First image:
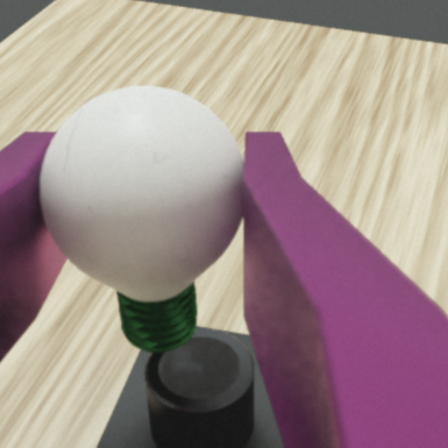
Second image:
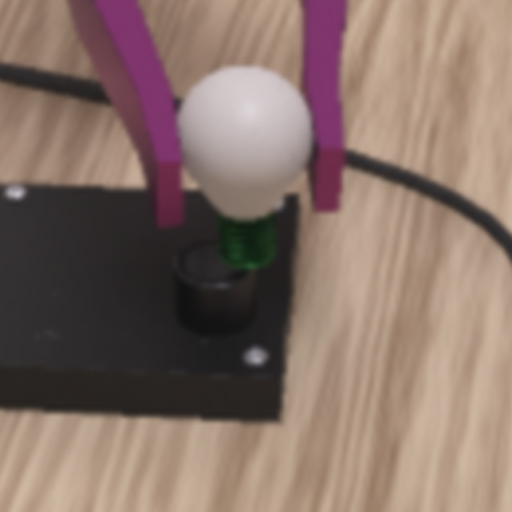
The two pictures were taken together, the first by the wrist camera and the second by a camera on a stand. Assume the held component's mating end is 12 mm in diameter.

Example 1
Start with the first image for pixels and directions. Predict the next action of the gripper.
Swing the held component's top 5° farther from the camera, pivoting on its bottom. Shift the held component 6 mm right and 5 mm closer to the camera. Then slide it straight in.
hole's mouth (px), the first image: (199, 366)
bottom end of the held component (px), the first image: (160, 324)
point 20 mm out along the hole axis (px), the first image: (194, 267)
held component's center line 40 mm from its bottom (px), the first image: (136, 114)
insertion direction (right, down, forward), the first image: [0.00, 0.82, 0.57]
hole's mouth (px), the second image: (214, 261)
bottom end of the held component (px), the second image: (247, 255)
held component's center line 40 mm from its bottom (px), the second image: (242, 79)
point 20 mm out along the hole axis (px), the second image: (212, 180)
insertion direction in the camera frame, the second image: [0.04, 0.87, 0.49]
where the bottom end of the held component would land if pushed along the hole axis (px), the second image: (247, 272)
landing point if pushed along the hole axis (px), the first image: (161, 343)

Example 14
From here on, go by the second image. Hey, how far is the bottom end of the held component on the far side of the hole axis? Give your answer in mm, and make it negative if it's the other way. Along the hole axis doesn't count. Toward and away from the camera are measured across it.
-4

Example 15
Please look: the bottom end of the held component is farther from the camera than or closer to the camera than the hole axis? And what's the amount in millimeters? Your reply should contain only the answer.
closer, 4 mm

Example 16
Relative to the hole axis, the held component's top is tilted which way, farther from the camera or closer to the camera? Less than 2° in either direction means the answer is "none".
farther
